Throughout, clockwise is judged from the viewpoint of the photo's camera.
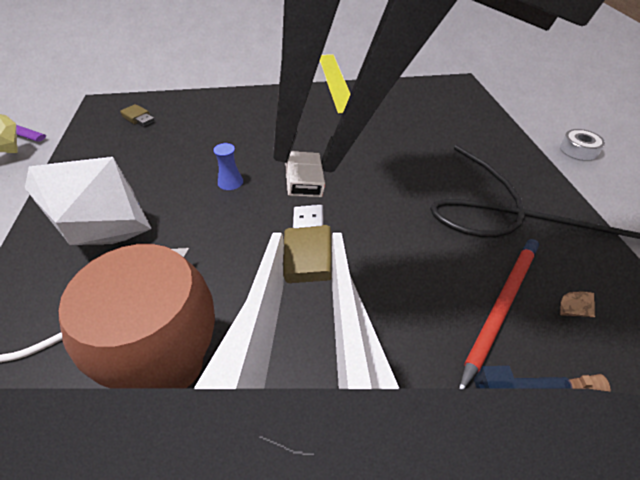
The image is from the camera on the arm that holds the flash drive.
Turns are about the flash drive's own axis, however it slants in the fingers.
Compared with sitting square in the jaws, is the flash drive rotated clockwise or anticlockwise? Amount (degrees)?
anticlockwise, 8.2 degrees
